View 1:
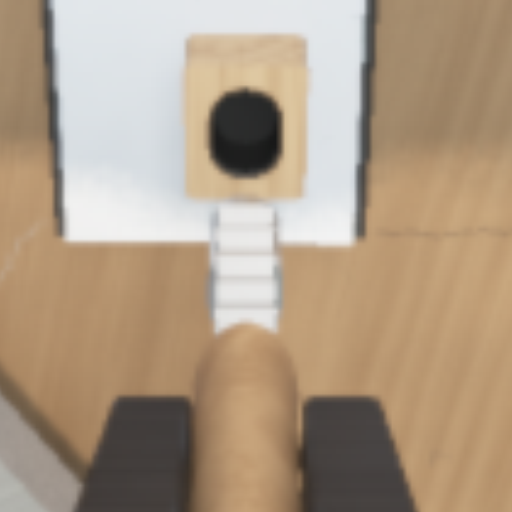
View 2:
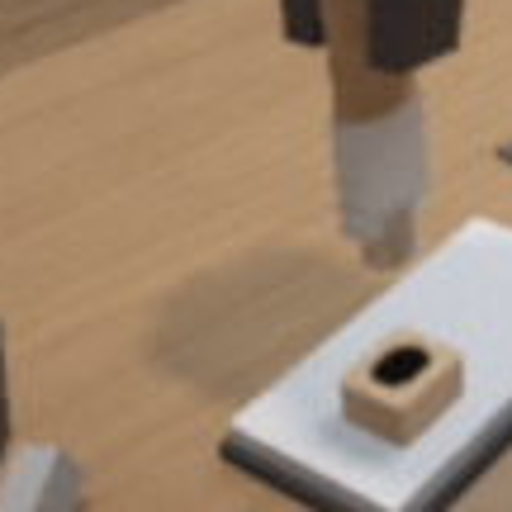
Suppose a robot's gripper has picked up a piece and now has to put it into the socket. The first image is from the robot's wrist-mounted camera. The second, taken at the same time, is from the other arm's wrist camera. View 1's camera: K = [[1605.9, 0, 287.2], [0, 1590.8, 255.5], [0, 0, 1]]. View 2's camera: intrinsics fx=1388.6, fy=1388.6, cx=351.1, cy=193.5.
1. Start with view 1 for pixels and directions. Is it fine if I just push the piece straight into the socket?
Yes. It's lined up and straight, so push it straight in.
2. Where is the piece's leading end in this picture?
x=245, y=236
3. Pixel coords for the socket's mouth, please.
x=245, y=134
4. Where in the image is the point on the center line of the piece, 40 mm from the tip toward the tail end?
x=245, y=468
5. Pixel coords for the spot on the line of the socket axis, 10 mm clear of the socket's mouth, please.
x=245, y=173
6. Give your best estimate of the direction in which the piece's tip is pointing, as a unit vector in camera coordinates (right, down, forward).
[-0.02, -0.53, 0.85]
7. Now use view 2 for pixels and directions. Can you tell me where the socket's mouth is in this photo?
x=400, y=365
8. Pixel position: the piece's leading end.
x=390, y=254
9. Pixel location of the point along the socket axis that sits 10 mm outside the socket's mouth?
x=396, y=321
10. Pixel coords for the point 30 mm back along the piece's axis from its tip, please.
x=376, y=99
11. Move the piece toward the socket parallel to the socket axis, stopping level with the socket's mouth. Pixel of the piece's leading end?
x=400, y=365
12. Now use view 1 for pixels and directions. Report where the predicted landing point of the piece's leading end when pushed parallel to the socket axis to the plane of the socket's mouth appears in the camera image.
x=245, y=135
